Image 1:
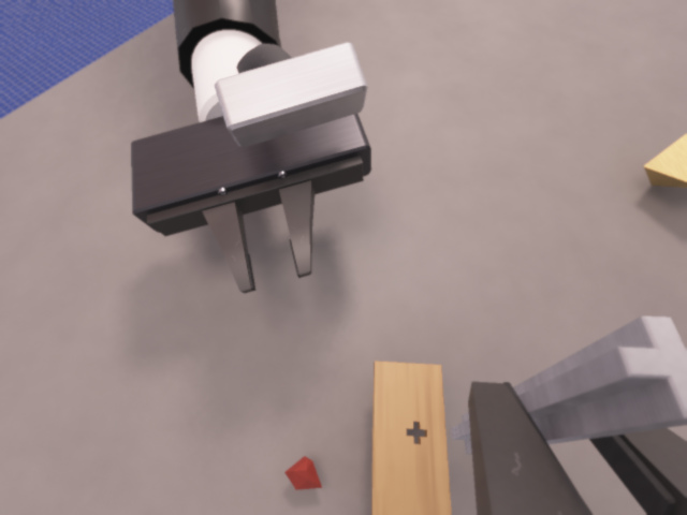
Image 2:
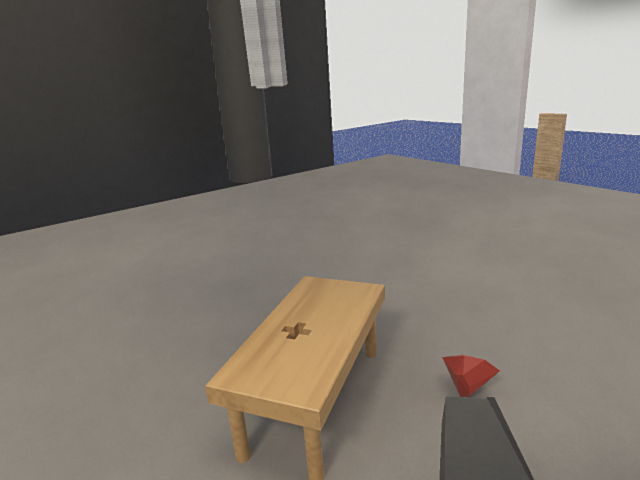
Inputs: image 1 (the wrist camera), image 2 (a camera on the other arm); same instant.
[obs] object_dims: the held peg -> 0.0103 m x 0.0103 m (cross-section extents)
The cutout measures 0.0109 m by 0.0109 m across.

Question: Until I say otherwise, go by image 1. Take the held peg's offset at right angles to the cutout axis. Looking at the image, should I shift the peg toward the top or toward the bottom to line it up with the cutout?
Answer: Shift it toward the bottom of the image.
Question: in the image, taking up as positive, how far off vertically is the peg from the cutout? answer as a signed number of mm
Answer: +1.4 mm
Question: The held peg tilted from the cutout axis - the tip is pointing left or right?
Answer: right
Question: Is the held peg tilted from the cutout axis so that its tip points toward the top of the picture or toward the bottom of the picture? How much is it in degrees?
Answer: down, 6°
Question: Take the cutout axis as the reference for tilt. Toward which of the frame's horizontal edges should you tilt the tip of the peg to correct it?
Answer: Toward the top edge
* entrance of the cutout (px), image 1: (416, 432)
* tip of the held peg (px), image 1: (468, 434)
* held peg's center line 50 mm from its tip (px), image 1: (542, 409)
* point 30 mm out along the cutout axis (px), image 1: (429, 434)
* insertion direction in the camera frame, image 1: [0.02, 0.44, 0.90]
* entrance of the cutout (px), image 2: (296, 330)
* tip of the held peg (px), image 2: (269, 85)
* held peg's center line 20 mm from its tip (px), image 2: (260, 8)
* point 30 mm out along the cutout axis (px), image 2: (288, 255)
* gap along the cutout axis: 84.7 mm
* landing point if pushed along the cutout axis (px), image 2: (294, 332)
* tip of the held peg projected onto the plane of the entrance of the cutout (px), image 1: (416, 429)
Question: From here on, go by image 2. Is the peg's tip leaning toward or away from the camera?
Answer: It's leaning away from the camera.
